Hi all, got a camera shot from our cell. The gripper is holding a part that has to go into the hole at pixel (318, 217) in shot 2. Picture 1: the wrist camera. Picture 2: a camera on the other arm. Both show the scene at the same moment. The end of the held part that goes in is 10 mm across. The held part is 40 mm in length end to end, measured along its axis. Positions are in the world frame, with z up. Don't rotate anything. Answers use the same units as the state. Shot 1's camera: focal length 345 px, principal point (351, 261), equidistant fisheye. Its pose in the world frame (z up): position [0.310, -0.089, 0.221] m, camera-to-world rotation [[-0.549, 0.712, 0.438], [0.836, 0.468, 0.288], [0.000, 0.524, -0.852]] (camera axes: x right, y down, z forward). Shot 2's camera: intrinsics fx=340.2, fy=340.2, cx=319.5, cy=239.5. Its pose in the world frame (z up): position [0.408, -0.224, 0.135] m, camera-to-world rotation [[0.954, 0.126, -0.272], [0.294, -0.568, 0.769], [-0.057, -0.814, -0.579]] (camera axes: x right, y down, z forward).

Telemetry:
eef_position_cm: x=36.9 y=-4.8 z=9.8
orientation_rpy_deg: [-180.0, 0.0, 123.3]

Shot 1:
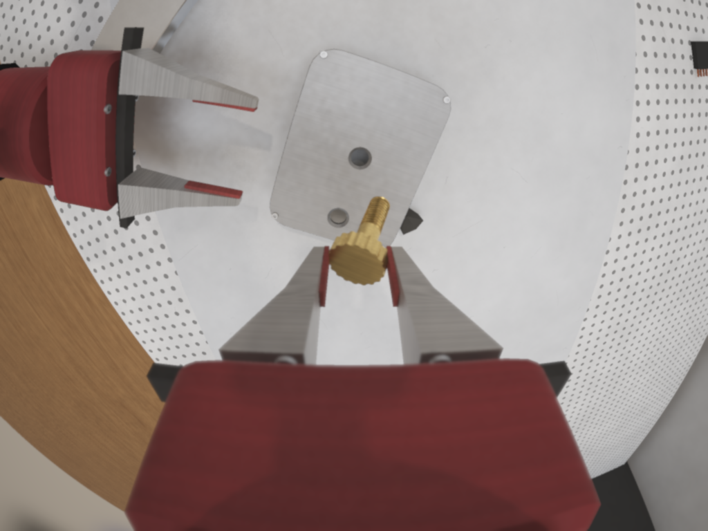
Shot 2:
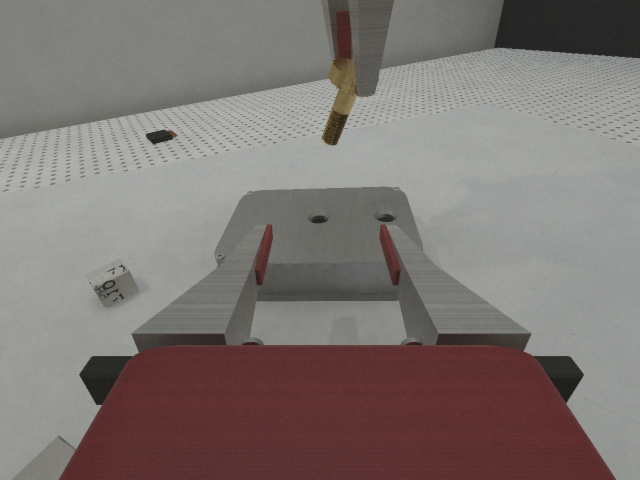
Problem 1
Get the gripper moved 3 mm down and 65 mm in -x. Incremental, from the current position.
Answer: x=-6.5 y=0.0 z=-0.3
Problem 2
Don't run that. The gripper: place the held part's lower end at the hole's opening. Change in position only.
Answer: x=-0.5 y=-1.3 z=-4.3
